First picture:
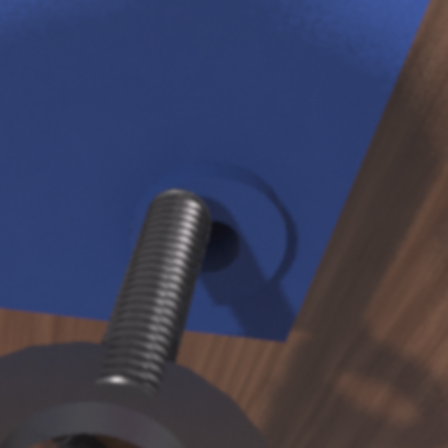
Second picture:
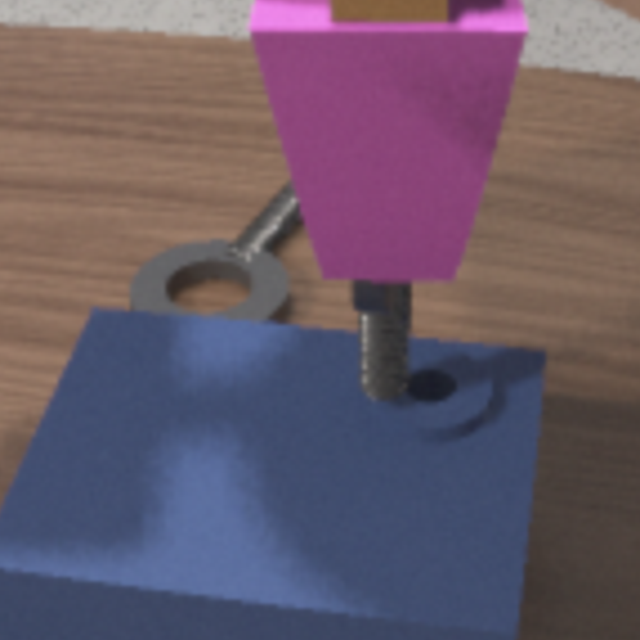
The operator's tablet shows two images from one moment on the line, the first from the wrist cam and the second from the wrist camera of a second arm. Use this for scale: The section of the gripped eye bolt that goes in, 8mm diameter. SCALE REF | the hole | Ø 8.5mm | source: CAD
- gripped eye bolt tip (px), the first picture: (179, 216)
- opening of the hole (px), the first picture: (207, 247)
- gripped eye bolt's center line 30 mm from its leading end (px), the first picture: (123, 403)
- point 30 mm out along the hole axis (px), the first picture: (216, 426)
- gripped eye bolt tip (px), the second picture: (384, 382)
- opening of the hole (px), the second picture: (430, 385)
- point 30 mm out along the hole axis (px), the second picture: (435, 232)
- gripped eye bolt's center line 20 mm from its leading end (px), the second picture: (385, 297)
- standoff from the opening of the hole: 4.0 mm
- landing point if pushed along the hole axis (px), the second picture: (383, 401)
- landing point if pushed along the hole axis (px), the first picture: (179, 196)
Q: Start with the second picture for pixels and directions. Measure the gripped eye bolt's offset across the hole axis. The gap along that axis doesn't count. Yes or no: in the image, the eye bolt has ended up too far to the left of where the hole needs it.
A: Yes
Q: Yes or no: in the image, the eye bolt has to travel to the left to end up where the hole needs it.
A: No
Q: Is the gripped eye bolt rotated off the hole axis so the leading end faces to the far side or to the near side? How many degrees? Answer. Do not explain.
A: far side, 10.9 deg
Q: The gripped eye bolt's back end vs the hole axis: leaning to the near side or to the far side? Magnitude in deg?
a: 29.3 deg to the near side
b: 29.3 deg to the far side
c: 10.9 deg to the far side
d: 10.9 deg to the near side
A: d
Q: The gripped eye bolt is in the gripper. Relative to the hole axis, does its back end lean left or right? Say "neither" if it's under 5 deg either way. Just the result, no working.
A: neither
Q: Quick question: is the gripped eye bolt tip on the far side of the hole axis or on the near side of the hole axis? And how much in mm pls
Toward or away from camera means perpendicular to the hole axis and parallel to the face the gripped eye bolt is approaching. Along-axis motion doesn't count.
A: near side, 4.2 mm
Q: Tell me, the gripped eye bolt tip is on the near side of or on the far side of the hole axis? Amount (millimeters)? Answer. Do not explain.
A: near side, 4.2 mm
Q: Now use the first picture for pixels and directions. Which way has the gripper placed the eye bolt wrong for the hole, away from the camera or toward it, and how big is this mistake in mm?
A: Toward the camera, 7.9 mm.
